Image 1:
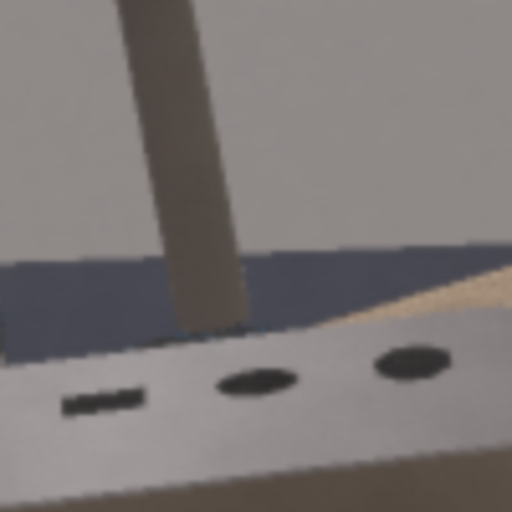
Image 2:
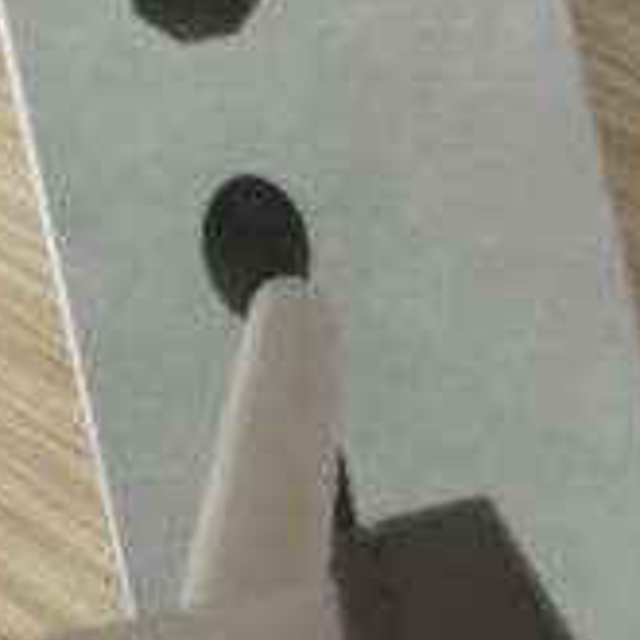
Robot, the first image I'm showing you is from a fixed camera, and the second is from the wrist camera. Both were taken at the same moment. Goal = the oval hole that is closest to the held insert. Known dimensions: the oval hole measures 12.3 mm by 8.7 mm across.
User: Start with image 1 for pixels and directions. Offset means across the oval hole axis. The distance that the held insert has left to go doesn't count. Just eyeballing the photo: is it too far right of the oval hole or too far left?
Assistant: It's too far left.

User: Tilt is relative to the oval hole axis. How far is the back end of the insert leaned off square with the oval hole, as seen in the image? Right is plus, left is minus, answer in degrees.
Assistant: -2°

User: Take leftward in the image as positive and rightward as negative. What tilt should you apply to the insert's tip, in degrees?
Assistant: 2°

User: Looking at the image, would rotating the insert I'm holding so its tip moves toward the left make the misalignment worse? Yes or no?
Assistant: No

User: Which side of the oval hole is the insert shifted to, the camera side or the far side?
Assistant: The camera side, 2.3 mm.

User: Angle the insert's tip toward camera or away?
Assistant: away
